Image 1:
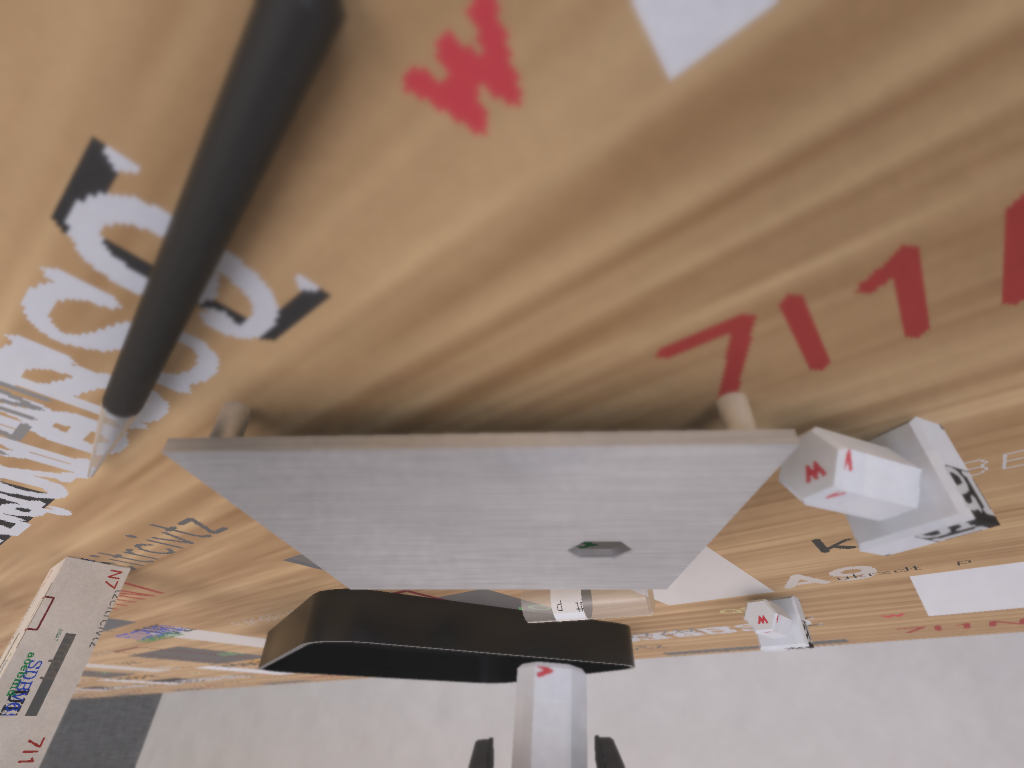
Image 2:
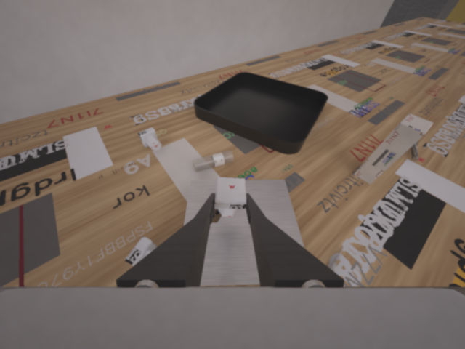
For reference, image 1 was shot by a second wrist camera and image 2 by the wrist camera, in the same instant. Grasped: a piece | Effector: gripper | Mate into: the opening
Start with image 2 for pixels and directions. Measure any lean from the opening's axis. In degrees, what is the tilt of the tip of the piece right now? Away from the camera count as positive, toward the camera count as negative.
+2°
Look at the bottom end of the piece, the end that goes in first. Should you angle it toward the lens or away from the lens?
toward
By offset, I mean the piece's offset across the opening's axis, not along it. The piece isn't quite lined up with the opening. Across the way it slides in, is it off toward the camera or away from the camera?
toward
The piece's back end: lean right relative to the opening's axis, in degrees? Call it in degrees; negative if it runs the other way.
4
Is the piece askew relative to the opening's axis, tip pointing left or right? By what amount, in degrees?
left, 4°
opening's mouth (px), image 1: (599, 550)
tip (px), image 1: (552, 666)
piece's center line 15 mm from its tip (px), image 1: (549, 761)
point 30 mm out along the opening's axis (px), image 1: (612, 696)
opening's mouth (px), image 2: (212, 215)
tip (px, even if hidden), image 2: (227, 210)
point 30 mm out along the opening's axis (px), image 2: (210, 197)
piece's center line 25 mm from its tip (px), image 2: (230, 192)
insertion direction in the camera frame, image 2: [-0.03, 0.65, 0.76]
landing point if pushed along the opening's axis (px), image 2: (226, 223)
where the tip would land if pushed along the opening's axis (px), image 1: (548, 540)
